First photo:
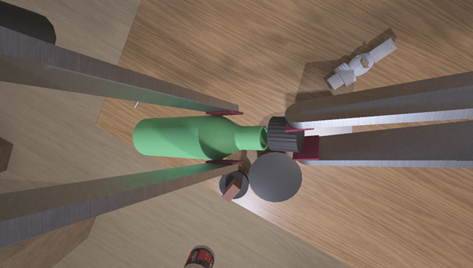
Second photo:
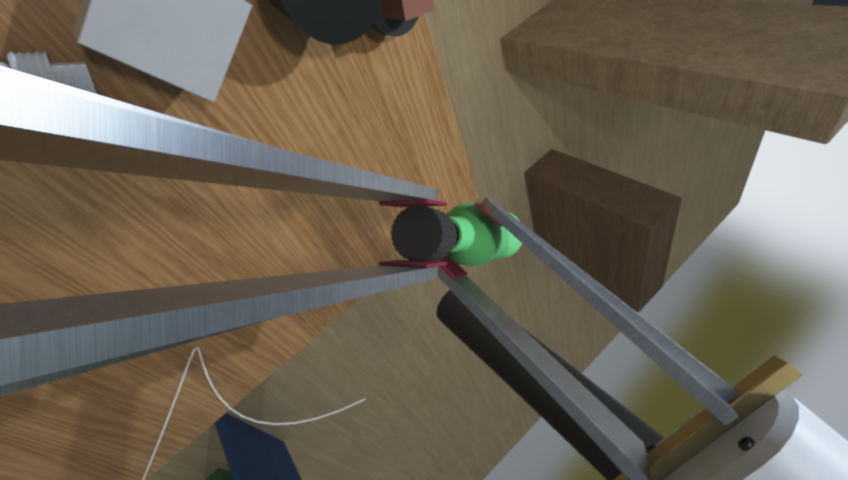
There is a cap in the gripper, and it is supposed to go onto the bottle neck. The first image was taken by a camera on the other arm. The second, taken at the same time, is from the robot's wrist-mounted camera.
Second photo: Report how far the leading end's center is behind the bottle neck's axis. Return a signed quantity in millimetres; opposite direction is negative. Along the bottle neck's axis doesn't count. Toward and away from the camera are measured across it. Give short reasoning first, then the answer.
The second photo: leading end at (432, 235), bottle neck at (445, 234)
The first photo: leading end at (272, 133), bottle neck at (264, 137)
Let g be the gap along the axis, d the offset away from the second photo's camera, and s the offset downward in the second photo
s ≈ 0.3 mm
In the second photo it looks 5.2 mm out along the axis: 0.34 g + 0.94 d = 5.2
In the first photo it looks 5.2 mm out along the axis: 0.92 g + 0.29 d - 0.26 s = 5.2
Solving: g = 4.5 mm, d = 3.9 mm
Answer: 3.9
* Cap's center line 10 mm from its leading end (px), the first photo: (289, 134)
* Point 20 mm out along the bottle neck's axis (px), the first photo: (297, 138)
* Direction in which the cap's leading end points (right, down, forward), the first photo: [-0.87, -0.05, 0.48]
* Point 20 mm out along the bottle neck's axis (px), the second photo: (426, 234)
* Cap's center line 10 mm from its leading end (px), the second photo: (423, 234)
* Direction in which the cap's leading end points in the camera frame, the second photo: [0.38, 0.02, 0.92]
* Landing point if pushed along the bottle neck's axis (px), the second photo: (436, 235)
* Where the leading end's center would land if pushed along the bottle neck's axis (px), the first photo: (266, 133)
